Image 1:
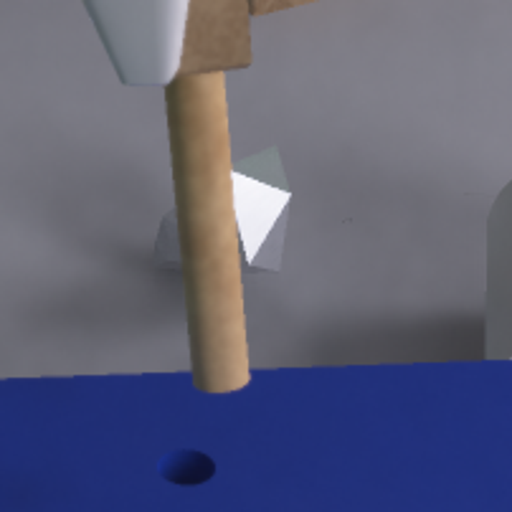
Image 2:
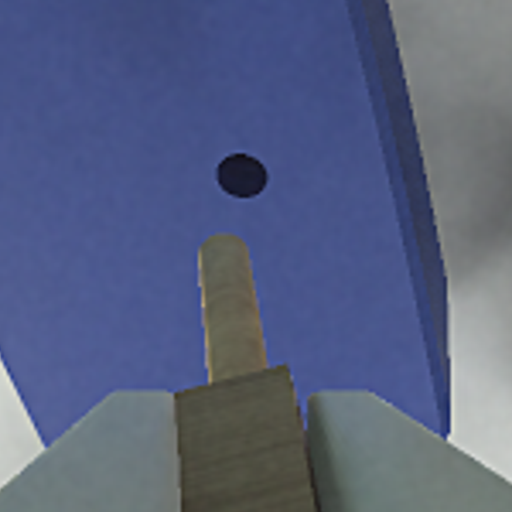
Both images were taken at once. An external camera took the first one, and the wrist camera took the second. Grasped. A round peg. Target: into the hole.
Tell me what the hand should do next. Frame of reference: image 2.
Swing the round peg's tail end 9° to the left and 11° further from the camera, pivoting on its leading end. Move the round peg 3 mm nearer to the camera. Then slide it straight in.
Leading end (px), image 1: (221, 380)
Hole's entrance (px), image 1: (186, 467)
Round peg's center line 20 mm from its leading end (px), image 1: (202, 177)
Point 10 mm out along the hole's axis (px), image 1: (190, 384)
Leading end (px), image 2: (223, 256)
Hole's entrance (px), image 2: (241, 176)
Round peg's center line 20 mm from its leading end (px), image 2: (236, 354)
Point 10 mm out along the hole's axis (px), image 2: (231, 226)
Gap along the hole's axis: 11 mm
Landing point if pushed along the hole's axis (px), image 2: (235, 197)
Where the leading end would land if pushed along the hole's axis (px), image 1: (215, 475)
